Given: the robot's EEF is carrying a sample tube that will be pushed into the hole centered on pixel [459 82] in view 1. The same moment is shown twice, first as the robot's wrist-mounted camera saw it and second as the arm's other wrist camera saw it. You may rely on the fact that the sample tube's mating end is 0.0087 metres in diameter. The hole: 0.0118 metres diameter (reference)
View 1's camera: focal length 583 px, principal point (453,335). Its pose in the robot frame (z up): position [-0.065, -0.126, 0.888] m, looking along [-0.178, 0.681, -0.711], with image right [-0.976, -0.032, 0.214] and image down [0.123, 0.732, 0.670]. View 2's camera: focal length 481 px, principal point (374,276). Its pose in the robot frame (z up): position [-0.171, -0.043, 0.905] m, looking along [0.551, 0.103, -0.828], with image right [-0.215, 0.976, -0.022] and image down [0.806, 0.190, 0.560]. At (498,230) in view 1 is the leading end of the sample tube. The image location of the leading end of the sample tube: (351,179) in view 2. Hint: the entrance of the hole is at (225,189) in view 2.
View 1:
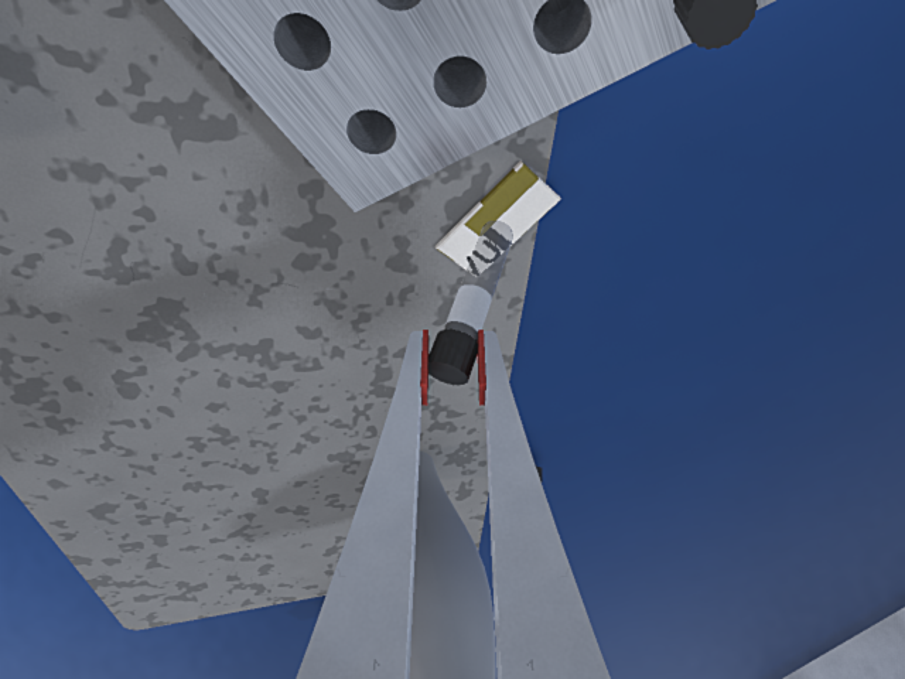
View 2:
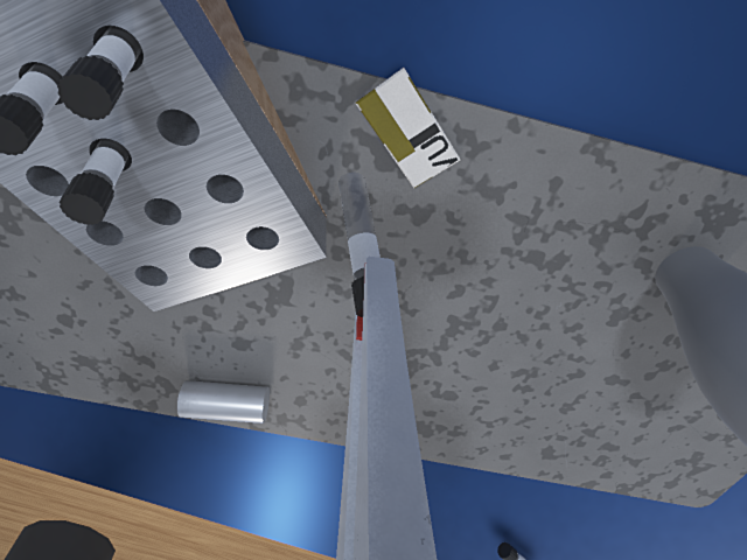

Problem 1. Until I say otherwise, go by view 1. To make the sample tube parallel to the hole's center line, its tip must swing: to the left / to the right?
left
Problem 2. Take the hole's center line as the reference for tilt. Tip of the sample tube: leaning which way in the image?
Right
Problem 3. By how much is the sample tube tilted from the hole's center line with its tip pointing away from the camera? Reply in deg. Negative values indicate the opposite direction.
-8
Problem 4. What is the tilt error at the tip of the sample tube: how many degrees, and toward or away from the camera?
8° toward the camera
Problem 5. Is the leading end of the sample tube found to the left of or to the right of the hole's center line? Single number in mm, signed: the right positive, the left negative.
8
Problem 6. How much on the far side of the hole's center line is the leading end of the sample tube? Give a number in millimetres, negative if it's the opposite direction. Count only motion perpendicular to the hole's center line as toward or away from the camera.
41
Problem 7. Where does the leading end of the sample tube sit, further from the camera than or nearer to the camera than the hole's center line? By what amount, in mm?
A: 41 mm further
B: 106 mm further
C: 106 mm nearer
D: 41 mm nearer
A
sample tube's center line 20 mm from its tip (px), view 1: (477,288)
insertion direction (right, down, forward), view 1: [0.00, -0.77, 0.63]
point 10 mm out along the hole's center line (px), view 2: (220,209)
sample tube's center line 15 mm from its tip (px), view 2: (358,219)
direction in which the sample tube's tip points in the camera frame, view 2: [-0.17, -0.91, 0.38]
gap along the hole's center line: 2 mm
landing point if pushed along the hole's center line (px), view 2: (351,175)
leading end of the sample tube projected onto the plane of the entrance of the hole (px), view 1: (498,224)
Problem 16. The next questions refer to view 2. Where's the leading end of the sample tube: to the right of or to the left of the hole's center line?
right
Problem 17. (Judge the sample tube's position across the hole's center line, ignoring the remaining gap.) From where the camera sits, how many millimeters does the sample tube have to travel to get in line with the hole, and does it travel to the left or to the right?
40 mm, to the left
